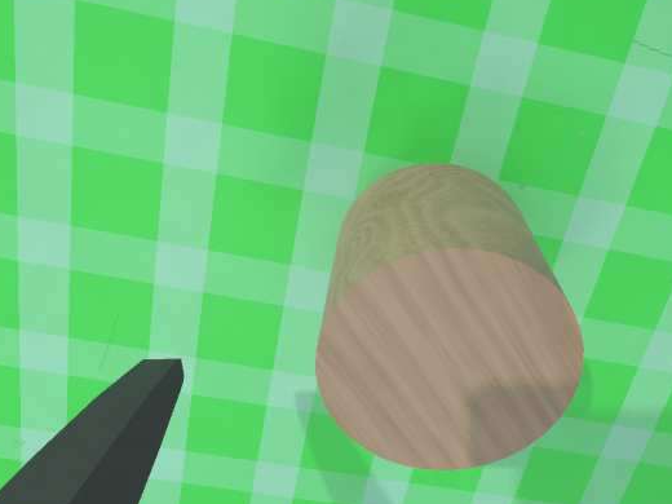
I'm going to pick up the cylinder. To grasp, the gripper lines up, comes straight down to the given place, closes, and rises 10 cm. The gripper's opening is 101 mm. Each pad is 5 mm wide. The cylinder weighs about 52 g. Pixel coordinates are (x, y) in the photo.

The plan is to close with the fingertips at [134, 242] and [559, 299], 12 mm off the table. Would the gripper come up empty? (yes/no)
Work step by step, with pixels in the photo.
Way in: clear.
The fingers overlap it by 34 mm from their tips.
Width at the pads: 49 mm
Once gripped, the pads press on it head-on.
Weight: about 52 g
Center of mass: [440, 301], 2 mm horizontally from the middle of where it's gripped
The pads can hold that.
Answer: no
